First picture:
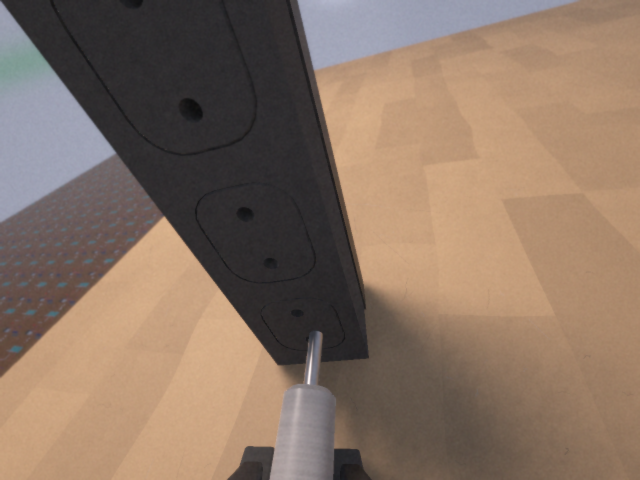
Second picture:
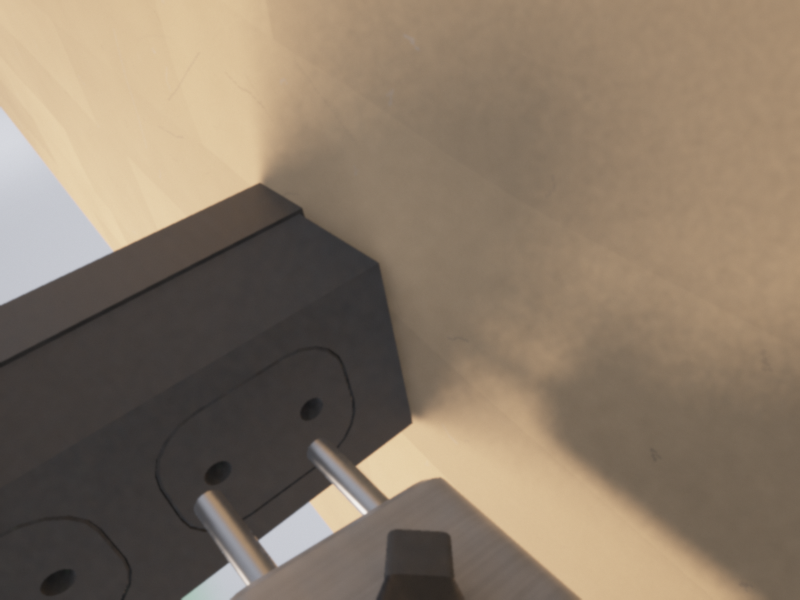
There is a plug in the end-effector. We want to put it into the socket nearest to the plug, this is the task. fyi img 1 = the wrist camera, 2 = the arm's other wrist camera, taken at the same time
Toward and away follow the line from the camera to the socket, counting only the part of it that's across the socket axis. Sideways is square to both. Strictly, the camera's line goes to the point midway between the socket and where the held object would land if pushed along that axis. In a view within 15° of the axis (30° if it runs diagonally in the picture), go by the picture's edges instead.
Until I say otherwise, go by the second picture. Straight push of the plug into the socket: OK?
No. Swing the plug's rear end 3° nearer to the camera, pivoting on its tip. Twist it 17° anticlockwise, as seen from its rear end. Shift the plug 3 mm to the right and 7 mm further from the camera. Then slide it straight in.

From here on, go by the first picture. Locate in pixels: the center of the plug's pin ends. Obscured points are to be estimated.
(315, 346)

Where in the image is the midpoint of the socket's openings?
(304, 327)

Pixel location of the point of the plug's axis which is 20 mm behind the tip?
(308, 411)

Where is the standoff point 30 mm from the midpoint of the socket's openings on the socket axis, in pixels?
(296, 413)

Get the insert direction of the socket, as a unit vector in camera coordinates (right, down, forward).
[0.04, -0.65, 0.76]

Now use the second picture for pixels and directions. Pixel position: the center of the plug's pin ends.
(265, 471)

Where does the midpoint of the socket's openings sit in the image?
(266, 440)

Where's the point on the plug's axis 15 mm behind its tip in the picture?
(321, 537)

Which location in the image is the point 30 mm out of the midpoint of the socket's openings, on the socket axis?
(368, 559)

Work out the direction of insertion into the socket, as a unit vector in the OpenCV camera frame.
[-0.63, -0.41, 0.66]

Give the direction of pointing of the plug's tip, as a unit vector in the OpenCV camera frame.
[-0.66, -0.44, 0.61]

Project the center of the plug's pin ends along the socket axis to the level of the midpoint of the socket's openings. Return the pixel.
(233, 432)

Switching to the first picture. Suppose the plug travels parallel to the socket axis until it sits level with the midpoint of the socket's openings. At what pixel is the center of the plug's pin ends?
(316, 319)

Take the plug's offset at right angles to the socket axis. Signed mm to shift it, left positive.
4 mm

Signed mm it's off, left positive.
-4 mm
